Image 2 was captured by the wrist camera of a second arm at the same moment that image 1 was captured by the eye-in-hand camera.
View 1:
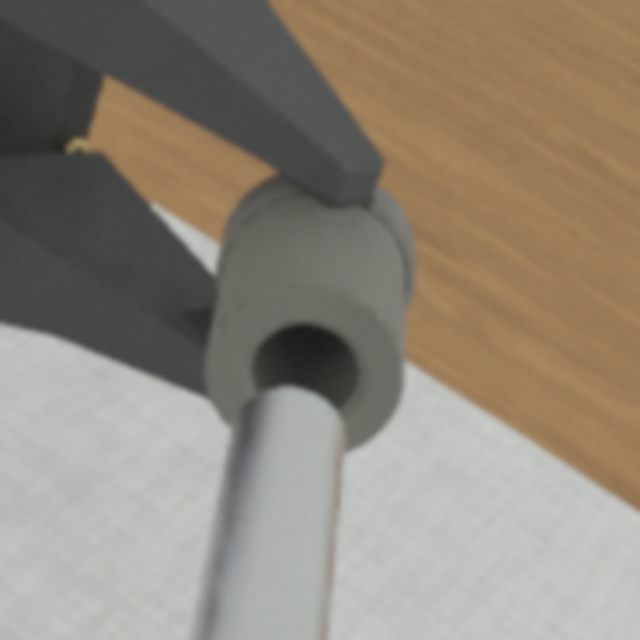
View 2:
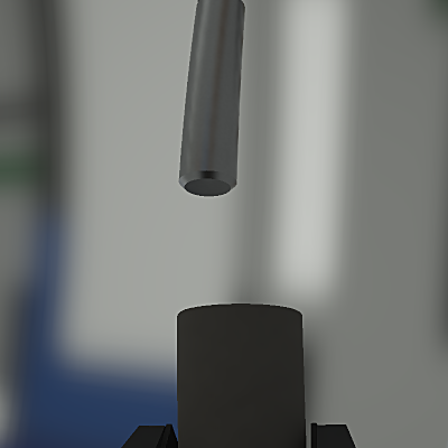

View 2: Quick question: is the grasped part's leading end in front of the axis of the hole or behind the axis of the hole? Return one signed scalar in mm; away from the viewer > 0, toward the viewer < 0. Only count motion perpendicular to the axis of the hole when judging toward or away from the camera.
-1.1
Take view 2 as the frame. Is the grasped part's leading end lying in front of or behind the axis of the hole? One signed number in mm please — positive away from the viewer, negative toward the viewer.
-1.1
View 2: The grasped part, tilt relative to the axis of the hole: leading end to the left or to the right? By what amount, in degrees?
0 degrees
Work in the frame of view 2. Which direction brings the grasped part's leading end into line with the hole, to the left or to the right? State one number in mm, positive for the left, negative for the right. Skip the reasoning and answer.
-6.9
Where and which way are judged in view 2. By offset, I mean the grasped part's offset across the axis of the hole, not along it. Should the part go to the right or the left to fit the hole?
It should go to the right.
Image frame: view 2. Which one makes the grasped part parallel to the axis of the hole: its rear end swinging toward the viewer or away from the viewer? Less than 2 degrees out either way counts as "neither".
neither
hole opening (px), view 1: (304, 376)
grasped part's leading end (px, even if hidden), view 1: (288, 433)
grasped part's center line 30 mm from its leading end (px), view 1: (264, 600)
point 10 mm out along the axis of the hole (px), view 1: (300, 416)
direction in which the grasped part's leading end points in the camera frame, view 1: [0.01, -0.61, 0.79]
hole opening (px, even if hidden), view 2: (239, 314)
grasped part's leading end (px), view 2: (207, 187)
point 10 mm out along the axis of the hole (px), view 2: (239, 265)
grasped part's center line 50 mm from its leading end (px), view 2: (220, 6)
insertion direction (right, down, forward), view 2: [0.03, 0.98, -0.21]
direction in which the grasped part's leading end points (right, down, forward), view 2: [0.03, 0.98, -0.20]
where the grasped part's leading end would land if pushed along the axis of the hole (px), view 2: (204, 313)
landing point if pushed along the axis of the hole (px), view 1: (301, 324)
